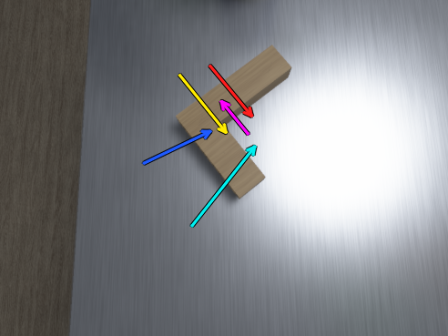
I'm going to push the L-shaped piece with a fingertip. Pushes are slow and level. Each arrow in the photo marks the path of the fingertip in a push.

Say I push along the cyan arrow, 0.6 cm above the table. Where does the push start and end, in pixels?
From [192, 225] to [254, 146]

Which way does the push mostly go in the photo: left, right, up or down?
up

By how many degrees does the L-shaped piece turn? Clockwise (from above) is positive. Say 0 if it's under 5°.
-39
